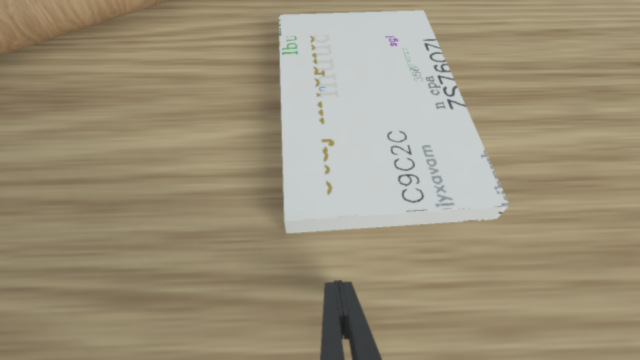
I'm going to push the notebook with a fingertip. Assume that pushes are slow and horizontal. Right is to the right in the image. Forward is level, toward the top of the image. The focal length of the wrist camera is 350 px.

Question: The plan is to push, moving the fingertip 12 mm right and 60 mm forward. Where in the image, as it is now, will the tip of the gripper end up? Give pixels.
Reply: [359, 159]

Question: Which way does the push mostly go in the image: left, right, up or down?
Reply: up

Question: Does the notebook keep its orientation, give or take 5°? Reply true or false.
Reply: true
